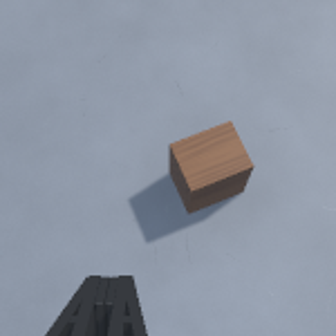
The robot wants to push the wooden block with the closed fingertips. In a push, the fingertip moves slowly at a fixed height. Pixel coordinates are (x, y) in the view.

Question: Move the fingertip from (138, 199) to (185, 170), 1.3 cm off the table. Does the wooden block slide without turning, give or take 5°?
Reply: No

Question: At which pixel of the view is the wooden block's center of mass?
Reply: (208, 169)

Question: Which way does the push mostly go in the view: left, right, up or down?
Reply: right
